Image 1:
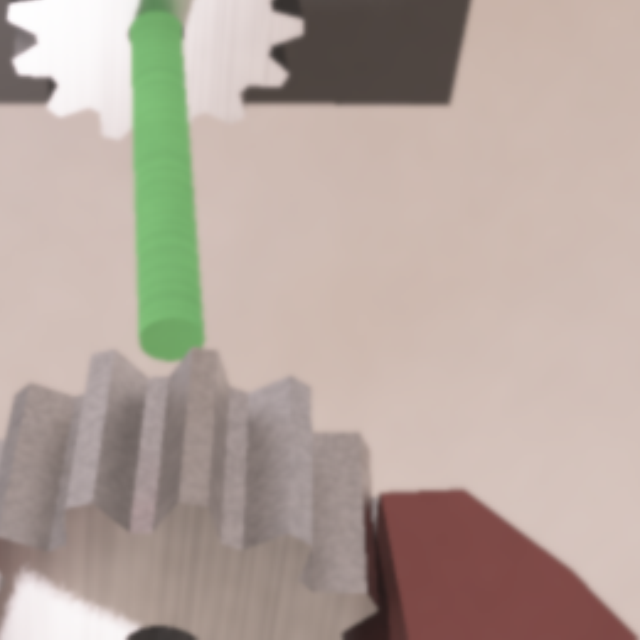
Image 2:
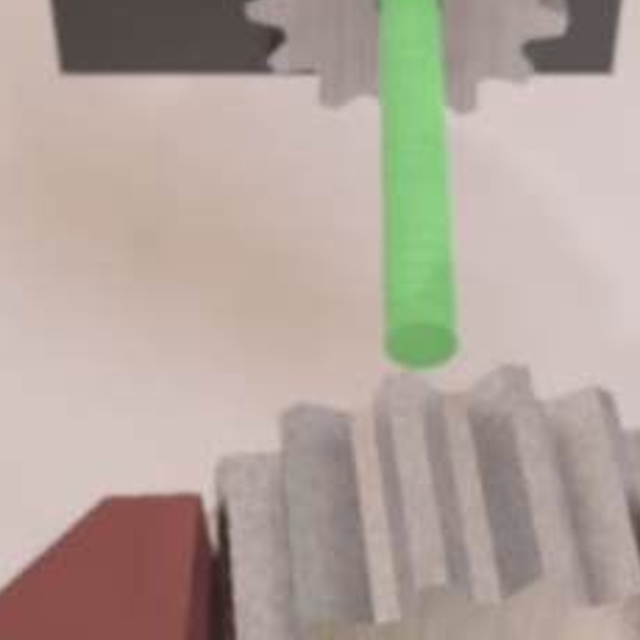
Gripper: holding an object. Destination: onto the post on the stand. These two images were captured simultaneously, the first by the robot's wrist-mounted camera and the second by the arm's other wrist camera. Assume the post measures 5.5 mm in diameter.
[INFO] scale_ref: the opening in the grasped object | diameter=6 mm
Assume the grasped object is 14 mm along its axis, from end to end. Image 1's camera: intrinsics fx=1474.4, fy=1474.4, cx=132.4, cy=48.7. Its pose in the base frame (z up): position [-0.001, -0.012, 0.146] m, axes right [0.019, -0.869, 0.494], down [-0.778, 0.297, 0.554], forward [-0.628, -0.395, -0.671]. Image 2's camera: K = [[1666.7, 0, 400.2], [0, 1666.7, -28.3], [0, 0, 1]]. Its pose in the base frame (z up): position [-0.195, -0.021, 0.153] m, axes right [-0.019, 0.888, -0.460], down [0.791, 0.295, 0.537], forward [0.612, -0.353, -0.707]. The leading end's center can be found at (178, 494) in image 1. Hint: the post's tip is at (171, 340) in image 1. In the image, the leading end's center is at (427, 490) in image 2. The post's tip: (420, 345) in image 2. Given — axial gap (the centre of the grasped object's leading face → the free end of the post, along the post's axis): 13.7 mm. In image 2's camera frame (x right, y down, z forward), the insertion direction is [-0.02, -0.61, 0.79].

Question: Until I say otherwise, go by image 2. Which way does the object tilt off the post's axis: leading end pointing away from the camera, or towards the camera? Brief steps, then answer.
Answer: Leading end at (427, 490)
10 mm back along its center line: (450, 634)
If it were straight, that would be at (432, 626)
The difference has a component of 10.1 px away from the camera
At about 8.66 px/mm, that's 10.1 / 8.66 = 1.2 mm
Its back end leans asin(1.2 / 10) = 7° that way, so its leading end points towards the camera
Final answer: Towards
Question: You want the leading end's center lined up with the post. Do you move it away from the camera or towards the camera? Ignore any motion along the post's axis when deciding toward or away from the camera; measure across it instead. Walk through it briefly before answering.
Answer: Image 2: leading end at (427, 490), post at (420, 345)
Image 1: leading end at (178, 494), post at (171, 340)
Let g be the gap along the axis, d the offset away from image 2's camera, and s the offset to the right in image 2
s ≈ 0.1 mm
In image 2 it looks 9.6 mm out along the axis: 0.77 g + 0.64 d = 9.6
In image 1 it looks 11.5 mm out along the axis: 0.77 g - 0.64 d - 0.01 s = 11.5
Solving: g = 13.7 mm, d = -1.5 mm
Final answer: Away
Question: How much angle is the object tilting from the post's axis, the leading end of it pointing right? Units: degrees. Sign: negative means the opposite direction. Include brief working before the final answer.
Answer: Leading end at (427, 490)
10 mm back along its center line: (450, 634)
If it were straight, that would be at (432, 626)
The difference has a component of 17.7 px right
At about 15.81 px/mm, that's 17.7 / 15.81 = 1.1 mm
Its back end leans asin(1.1 / 10) = 6° that way, so its leading end points left
Final answer: -6
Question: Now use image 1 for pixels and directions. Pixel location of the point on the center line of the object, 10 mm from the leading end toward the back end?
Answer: (168, 606)
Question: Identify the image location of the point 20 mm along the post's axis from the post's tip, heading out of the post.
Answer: (183, 557)
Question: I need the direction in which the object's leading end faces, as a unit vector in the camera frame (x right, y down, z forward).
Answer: [0.10, -0.53, 0.84]
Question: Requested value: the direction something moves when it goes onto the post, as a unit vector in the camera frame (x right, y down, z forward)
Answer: [-0.02, -0.63, 0.78]
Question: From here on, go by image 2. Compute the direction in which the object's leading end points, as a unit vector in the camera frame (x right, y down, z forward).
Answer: [-0.13, -0.69, 0.71]
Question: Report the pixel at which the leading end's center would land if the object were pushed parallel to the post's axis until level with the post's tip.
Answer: (421, 332)
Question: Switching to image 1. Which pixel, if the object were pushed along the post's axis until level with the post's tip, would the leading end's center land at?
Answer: (170, 351)
